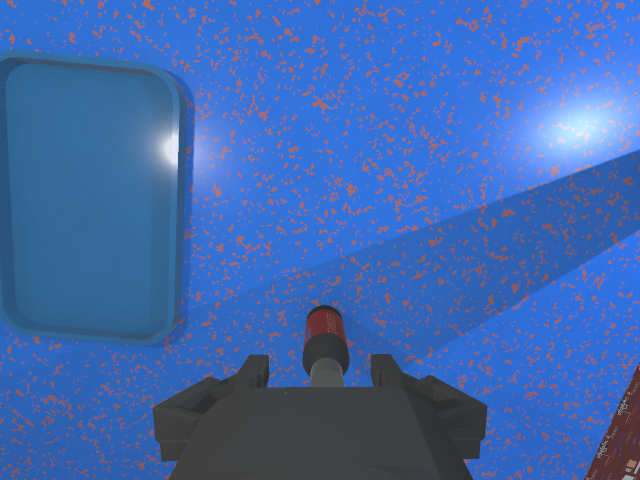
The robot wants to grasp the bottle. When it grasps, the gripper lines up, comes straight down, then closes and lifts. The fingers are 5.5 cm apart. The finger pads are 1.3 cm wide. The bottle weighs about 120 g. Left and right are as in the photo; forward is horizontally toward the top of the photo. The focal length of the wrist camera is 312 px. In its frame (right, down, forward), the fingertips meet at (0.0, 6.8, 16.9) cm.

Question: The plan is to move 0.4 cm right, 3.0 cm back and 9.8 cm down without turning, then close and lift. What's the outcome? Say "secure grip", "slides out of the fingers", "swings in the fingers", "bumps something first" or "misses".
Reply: misses
